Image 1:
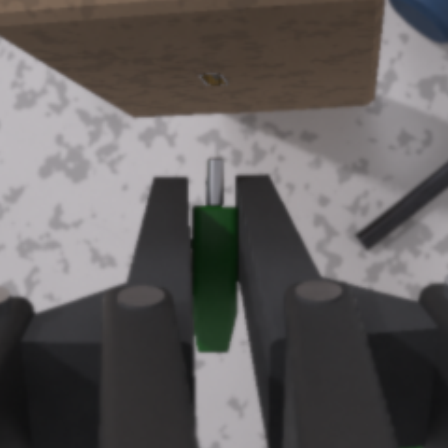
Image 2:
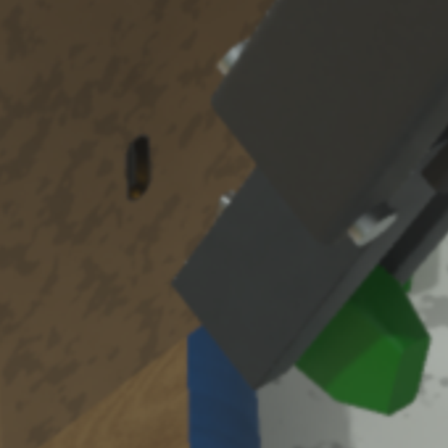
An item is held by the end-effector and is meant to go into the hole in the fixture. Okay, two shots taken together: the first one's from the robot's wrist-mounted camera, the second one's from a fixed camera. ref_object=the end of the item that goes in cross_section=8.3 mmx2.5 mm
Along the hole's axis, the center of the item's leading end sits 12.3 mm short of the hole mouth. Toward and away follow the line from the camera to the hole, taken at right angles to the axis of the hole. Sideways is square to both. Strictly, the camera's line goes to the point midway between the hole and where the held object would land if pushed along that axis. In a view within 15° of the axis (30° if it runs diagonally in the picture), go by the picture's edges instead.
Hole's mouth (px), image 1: (213, 79)
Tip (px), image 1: (215, 159)
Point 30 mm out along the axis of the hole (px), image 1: (219, 278)
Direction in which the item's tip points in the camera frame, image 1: [0.02, -0.98, 0.20]
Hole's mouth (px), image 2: (138, 167)
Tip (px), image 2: (221, 220)
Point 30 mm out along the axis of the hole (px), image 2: (343, 316)
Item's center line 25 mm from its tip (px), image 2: (387, 358)
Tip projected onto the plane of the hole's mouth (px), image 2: (138, 160)
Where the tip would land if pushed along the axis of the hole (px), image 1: (212, 78)
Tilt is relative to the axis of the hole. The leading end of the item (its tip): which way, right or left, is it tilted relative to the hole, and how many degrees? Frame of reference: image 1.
Right, 2°
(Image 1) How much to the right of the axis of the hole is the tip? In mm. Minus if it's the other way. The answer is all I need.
-0.1
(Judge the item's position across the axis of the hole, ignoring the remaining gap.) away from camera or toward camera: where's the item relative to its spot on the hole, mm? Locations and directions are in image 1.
toward camera, 1.1 mm
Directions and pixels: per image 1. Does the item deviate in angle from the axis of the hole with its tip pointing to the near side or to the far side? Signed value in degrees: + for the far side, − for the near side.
-2
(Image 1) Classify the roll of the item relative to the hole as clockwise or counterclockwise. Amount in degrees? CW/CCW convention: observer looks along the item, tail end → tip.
Clockwise, 11 degrees
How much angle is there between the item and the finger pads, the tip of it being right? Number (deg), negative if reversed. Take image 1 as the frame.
+2
